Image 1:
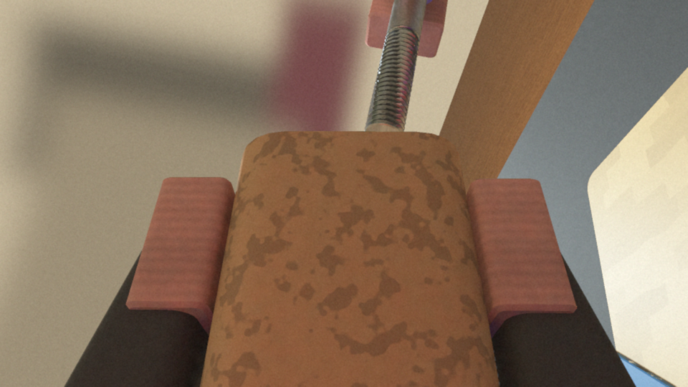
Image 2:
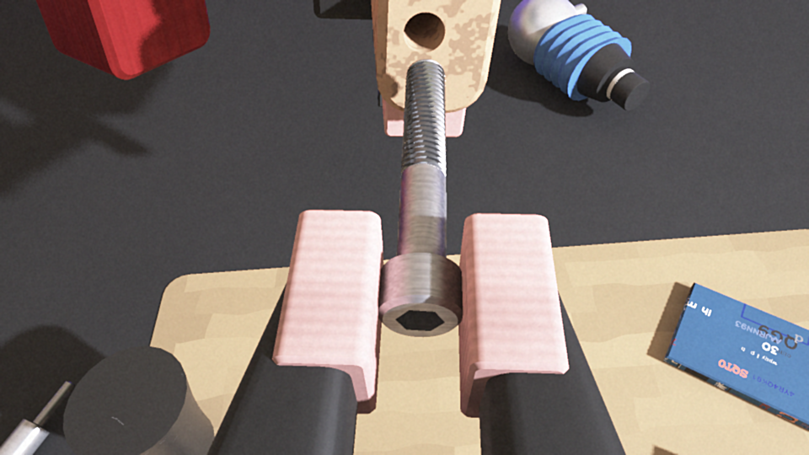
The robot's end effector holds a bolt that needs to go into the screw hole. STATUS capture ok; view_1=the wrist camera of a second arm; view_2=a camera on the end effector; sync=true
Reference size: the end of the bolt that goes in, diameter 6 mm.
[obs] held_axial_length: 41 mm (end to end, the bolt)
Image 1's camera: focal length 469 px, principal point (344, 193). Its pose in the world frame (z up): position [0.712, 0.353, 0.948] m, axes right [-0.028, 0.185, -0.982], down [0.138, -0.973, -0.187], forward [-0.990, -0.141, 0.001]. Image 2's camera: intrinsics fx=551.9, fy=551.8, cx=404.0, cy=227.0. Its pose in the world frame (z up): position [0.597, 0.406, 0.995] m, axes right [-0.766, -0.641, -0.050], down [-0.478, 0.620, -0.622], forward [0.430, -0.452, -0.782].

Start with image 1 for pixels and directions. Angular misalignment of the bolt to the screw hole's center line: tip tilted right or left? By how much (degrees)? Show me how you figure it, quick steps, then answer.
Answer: Tip at (383, 136)
30 mm back along its center line: (409, 5)
If it were straight, that would be at (377, 17)
The difference has a component of 31.9 px right
At about 5.5 px/mm, that's 31.9 / 5.5 = 5.8 mm
Its back end leans asin(5.8 / 30) = 11° that way, so its tip points left
Final answer: left, 11°
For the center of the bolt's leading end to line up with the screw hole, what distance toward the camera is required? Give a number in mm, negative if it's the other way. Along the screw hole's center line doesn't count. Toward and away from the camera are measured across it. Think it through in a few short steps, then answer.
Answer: Image 1: tip at (383, 136), screw hole at (352, 158)
Image 2: tip at (425, 74), screw hole at (424, 32)
Let g be the gap along the axis, d the offset away from image 1's camera, and s the offset to the right in image 1
s ≈ 4.5 mm
In image 1 it looks 3.2 mm out along the axis: 0.76 g - 0.64 d + 0.03 s = 3.2
In image 2 it looks -1.2 mm across the axis (right is positive): 0.94 d - 0.34 s = -1.2
Solving: g = 4.3 mm, d = 0.4 mm
Final answer: 0.4
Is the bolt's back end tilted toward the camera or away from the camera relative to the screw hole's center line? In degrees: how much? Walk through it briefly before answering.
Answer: Tip at (383, 136)
30 mm back along its center line: (409, 5)
If it were straight, that would be at (377, 17)
The difference has a component of 12.7 px toward the camera
At about 4.92 px/mm, that's 12.7 / 4.92 = 2.6 mm
Its back end leans asin(2.6 / 30) = 5° that way, so its tip points away from the camera
Final answer: toward, 5°
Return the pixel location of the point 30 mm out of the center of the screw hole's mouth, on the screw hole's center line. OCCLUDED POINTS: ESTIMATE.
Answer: (352, 31)
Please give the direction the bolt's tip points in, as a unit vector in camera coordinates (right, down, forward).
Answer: [-0.20, 0.85, -0.49]
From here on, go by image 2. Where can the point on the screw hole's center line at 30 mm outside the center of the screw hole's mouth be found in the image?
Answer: (450, 147)
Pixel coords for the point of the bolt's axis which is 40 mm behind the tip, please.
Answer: (420, 310)
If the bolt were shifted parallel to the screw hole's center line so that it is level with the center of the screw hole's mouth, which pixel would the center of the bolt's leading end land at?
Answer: (422, 60)
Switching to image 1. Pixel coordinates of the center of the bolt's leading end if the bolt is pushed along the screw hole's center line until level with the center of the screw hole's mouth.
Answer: (384, 159)
